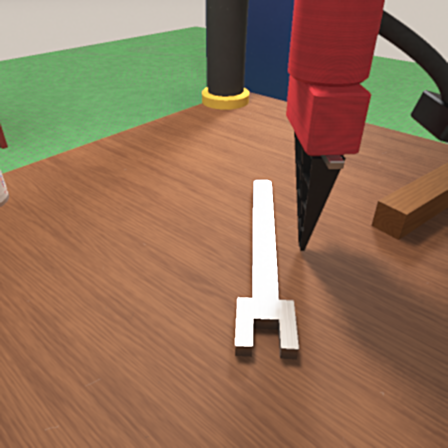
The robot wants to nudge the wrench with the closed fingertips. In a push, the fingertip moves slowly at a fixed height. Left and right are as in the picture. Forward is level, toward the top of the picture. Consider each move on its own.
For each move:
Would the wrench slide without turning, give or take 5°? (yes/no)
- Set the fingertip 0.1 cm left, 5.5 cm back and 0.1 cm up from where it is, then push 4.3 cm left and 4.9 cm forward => yes
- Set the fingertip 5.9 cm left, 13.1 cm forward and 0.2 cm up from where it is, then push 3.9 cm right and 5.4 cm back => no
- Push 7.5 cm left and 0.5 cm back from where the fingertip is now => no
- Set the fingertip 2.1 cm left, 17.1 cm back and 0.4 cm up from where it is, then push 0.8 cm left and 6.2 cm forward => yes
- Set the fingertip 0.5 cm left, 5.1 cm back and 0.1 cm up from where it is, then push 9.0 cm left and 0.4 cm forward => no
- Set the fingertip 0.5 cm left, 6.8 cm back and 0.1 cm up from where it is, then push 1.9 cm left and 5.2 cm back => yes
